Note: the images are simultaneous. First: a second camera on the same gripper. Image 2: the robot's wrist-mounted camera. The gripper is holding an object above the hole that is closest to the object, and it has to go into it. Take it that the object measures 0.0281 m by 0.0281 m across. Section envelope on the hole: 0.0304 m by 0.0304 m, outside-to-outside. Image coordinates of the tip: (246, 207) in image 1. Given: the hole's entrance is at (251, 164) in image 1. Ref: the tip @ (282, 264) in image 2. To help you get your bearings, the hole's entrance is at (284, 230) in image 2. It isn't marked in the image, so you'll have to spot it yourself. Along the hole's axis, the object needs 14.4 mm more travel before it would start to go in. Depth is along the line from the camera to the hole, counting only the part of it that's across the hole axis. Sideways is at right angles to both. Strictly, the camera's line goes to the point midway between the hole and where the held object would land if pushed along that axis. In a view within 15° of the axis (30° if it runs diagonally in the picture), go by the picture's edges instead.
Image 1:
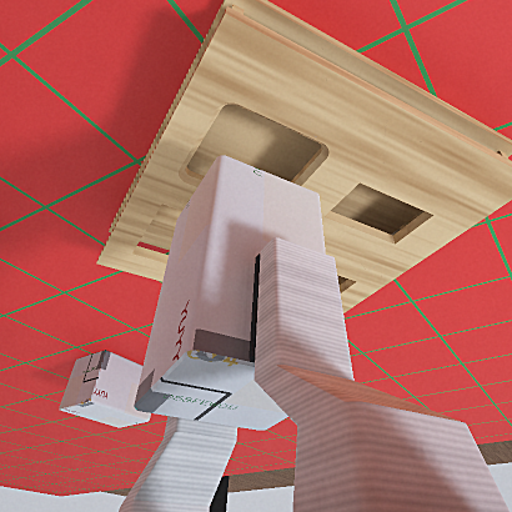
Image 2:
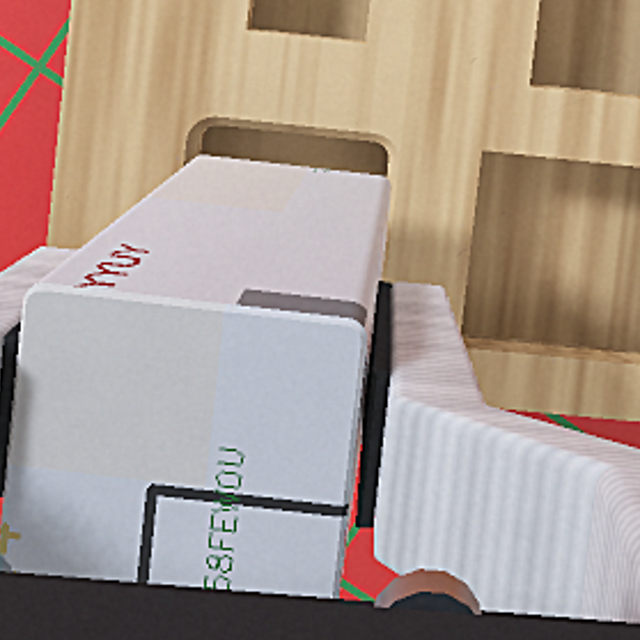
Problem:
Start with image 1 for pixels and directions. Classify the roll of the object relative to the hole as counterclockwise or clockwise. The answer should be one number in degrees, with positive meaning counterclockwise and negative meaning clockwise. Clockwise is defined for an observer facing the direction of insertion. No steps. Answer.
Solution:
0
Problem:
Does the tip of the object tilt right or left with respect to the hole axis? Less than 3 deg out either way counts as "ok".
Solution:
ok
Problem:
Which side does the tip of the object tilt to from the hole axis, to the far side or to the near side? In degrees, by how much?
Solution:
far side, 2 deg
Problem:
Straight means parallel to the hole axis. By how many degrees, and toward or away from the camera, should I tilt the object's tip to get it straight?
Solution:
2 degrees, toward the camera.
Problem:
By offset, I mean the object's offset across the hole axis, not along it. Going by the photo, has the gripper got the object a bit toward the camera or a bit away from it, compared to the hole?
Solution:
A bit away from the camera, 1.7 mm.
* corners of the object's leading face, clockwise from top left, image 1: (220, 153), (319, 194), (267, 250), (177, 220)
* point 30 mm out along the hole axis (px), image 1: (243, 256)
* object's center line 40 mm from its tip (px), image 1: (235, 370)
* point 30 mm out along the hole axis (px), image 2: (248, 316)
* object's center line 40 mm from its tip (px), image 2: (194, 438)
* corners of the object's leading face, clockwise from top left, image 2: (195, 156), (389, 179), (368, 371), (174, 349)
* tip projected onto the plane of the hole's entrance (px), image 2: (295, 229)
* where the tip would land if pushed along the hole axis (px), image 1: (250, 168)
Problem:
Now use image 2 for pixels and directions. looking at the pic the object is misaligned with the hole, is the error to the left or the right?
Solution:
to the right
